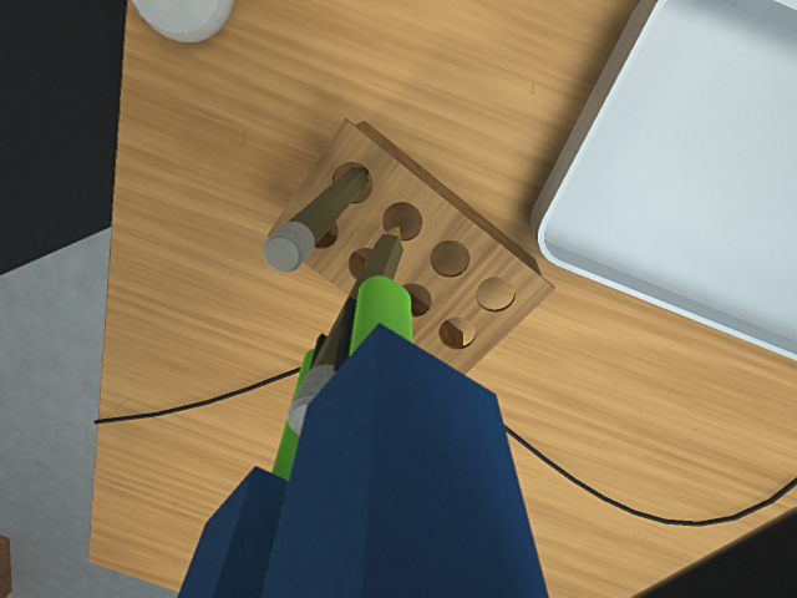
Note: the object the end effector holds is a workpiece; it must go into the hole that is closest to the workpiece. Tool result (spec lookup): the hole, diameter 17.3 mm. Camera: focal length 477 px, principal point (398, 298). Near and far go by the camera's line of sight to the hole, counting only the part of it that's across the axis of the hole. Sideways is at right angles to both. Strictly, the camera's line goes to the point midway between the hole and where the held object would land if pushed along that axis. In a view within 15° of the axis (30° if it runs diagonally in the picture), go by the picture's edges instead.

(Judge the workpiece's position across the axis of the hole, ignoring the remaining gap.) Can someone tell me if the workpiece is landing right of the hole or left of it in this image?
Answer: It's landing left of it.

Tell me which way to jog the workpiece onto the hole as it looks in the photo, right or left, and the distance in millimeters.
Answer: Right, 1.0 millimeters

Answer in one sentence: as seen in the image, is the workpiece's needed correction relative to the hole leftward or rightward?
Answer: Its needed correction is rightward.
